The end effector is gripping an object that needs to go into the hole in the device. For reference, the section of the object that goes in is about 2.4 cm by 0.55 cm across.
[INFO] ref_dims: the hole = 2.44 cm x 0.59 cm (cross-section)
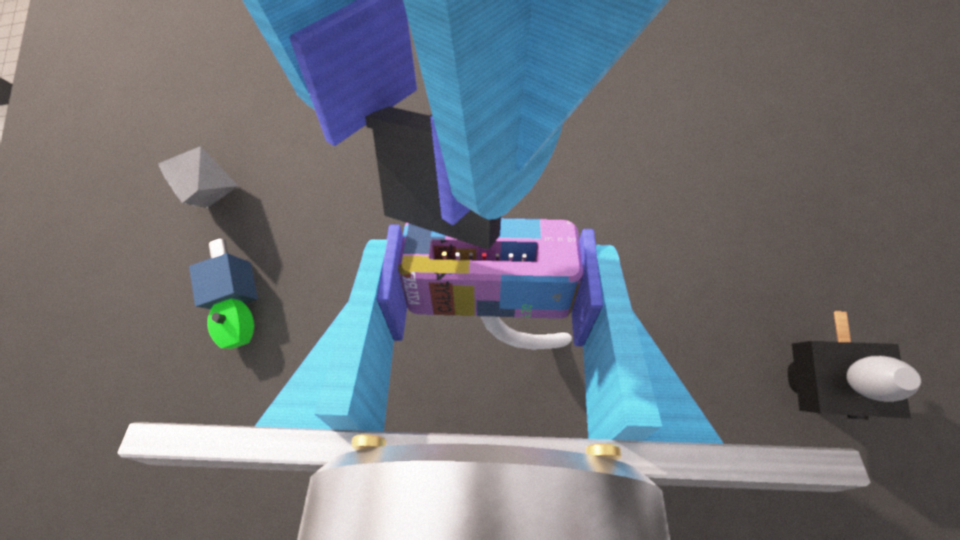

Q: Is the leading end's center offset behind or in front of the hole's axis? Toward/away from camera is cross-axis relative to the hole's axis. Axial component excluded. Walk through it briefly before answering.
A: Leading end at [440, 225], hole at [484, 250]
Gap along the axis ≈ 11.5 mm
Pushed straight in, it lands at [444, 261]
Its miss has a component of 8.6 px toward the viewer
Scale that way ≈ 3.57 px/mm
Offset = 8.6 / 3.57 = 2.4 mm
Answer: in front
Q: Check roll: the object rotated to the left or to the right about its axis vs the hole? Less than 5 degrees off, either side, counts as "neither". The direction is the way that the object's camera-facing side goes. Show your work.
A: Across its leading end, its midline runs from [391, 209] to [495, 243]
Matched to the hole, that would run from [380, 223] to [501, 227]
So it's rolled about 26° to the left
Answer: left
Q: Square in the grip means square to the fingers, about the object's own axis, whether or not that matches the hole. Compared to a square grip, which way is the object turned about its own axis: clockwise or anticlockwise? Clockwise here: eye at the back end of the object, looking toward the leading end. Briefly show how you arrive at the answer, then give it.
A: Across its leading end, its midline runs from [391, 209] to [495, 243]
Square in the fingers, that would run from [398, 204] to [488, 249]
So it's rolled about 11° anticlockwise
Answer: anticlockwise
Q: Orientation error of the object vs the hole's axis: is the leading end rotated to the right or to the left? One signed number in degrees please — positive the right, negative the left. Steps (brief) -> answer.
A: Leading end at [440, 225]
10 mm back along its center line: [438, 181]
If it were straight, that would be at [436, 188]
The difference has a component of 1.7 px to the right
At about 5.47 px/mm, that's 1.7 / 5.47 = 0.3 mm
Its back end leans asin(0.3 / 10) = 2° that way, so its leading end points to the left
Answer: -2
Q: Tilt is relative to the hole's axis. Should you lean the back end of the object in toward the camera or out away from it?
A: toward
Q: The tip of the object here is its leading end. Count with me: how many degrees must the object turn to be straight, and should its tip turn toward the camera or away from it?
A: 13 degrees, away from the camera.
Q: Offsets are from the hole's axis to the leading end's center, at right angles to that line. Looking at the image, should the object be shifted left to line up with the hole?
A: No
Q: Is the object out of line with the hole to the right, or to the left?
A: left
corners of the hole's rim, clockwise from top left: [430, 239], [538, 241], [539, 262], [428, 259]
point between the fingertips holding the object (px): [428, 148]
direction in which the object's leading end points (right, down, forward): [-0.01, 0.77, 0.63]
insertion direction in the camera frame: [0.01, 0.61, 0.79]
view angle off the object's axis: 55 degrees
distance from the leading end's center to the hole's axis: 9.2 mm
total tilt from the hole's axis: 13 degrees
